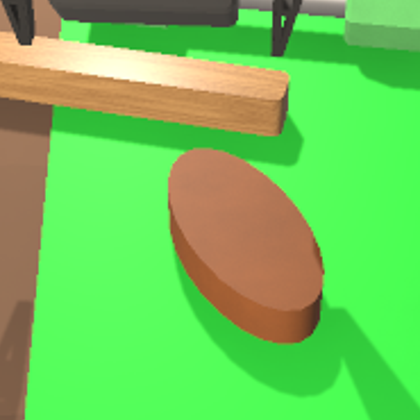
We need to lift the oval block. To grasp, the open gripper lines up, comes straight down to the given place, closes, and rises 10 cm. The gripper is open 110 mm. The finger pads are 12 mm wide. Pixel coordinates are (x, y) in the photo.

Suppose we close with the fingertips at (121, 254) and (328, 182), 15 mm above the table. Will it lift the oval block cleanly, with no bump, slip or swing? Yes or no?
Yes
